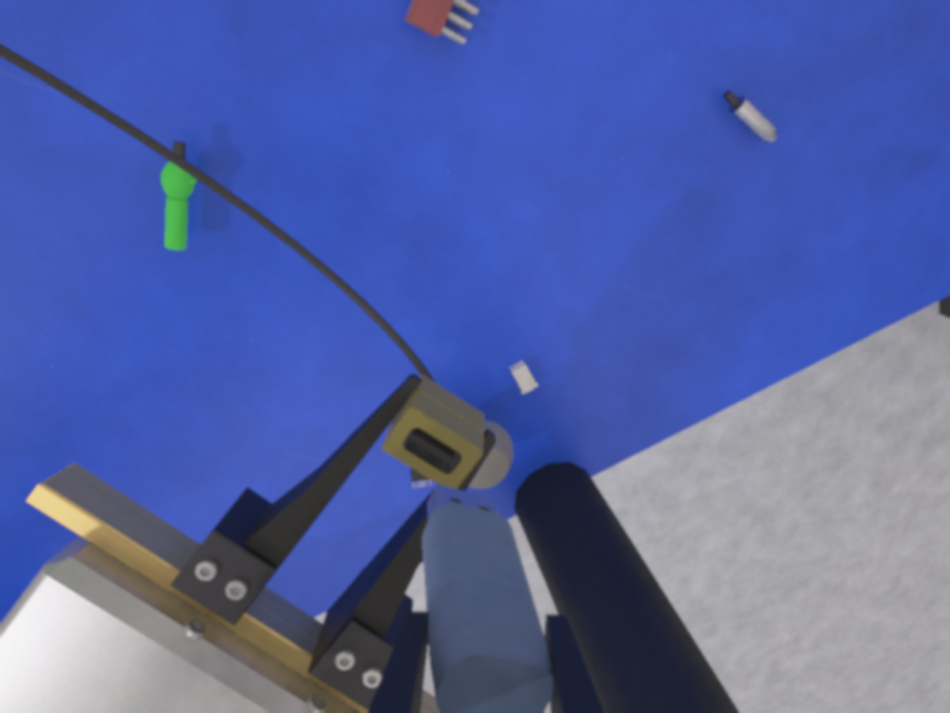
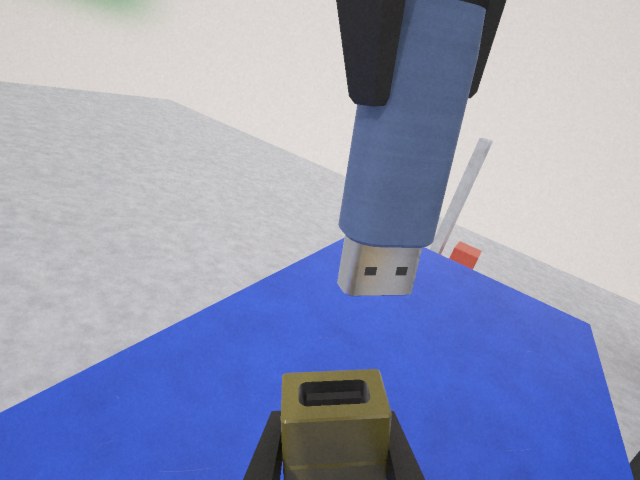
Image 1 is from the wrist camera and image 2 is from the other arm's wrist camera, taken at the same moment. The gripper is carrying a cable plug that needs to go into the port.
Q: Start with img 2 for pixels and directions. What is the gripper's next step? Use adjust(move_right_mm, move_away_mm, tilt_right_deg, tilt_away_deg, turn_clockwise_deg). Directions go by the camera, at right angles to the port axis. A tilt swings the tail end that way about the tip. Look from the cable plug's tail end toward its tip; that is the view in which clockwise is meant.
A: adjust(-6.6, -4.0, -7, -4, 13)
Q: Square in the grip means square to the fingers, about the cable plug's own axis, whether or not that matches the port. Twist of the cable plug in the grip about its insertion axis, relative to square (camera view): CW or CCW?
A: CW
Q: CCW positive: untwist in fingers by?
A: +21°
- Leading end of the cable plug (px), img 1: (461, 504)
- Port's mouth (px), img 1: (432, 451)
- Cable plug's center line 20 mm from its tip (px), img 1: (473, 569)
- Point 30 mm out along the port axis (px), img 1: (417, 522)
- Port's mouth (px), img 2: (334, 392)
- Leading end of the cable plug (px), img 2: (374, 288)
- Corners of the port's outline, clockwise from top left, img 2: (298, 382), (366, 379), (371, 403), (298, 406)
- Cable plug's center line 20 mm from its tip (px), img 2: (396, 178)
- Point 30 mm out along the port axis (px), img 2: (336, 249)
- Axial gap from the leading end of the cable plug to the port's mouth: 21 mm
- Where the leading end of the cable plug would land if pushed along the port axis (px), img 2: (368, 379)
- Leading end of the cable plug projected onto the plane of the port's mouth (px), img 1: (465, 457)
